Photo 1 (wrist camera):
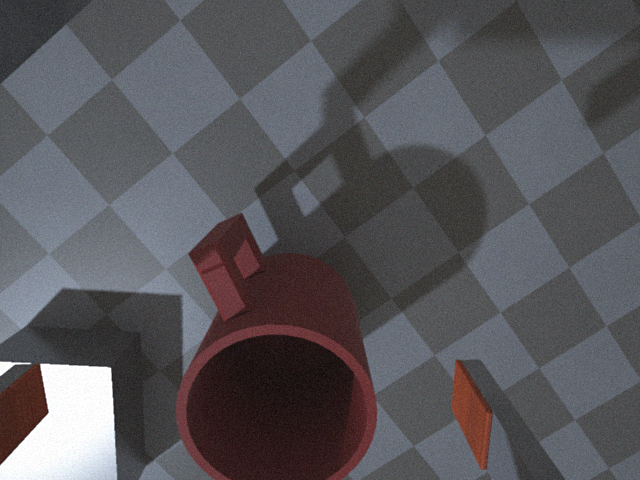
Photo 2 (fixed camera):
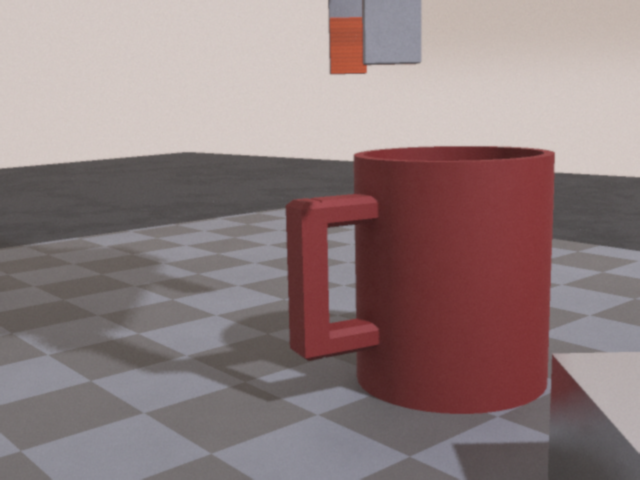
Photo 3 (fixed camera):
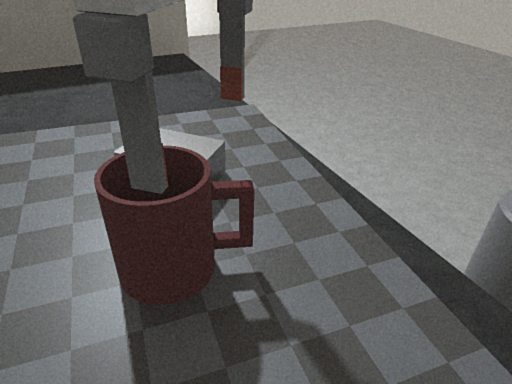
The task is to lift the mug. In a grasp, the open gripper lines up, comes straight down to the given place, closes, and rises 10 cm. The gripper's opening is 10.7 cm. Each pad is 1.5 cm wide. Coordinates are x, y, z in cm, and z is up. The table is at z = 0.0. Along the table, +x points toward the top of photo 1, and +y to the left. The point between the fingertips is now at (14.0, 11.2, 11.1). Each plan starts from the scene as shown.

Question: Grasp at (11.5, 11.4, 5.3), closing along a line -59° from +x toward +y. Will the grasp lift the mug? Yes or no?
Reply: Yes

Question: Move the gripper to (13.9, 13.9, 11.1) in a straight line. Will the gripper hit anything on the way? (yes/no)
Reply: no

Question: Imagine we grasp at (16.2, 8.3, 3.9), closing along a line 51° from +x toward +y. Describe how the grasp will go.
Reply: The fingers miss it, and close on air.

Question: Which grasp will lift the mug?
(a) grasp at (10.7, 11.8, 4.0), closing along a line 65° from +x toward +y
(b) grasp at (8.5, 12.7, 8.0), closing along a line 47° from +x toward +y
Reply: (a)

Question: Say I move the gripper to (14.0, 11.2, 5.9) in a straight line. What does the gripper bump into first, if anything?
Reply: Nothing

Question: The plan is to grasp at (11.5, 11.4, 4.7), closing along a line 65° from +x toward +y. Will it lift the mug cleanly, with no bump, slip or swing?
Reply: Yes

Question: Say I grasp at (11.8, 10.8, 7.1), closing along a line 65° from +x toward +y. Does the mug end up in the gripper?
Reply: Yes.

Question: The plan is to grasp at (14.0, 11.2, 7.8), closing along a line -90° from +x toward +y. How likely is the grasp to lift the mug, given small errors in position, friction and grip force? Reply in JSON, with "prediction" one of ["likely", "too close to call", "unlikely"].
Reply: {"prediction": "unlikely"}

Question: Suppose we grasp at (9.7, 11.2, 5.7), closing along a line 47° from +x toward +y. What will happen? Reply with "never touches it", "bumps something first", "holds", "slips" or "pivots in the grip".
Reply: holds

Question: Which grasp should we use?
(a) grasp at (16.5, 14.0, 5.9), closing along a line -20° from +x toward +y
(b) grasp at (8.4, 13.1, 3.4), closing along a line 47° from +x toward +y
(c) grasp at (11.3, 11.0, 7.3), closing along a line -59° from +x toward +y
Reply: (c)
